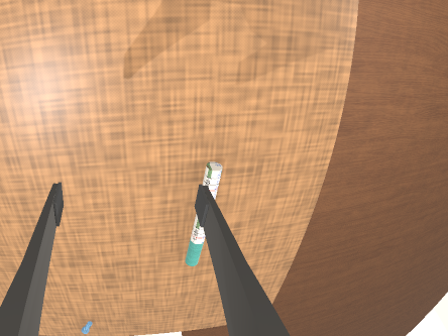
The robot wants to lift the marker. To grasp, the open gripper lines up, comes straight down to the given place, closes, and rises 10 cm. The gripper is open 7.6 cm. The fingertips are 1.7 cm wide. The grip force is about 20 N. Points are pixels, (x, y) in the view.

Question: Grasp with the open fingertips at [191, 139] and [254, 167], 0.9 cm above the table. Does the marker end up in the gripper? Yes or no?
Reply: No
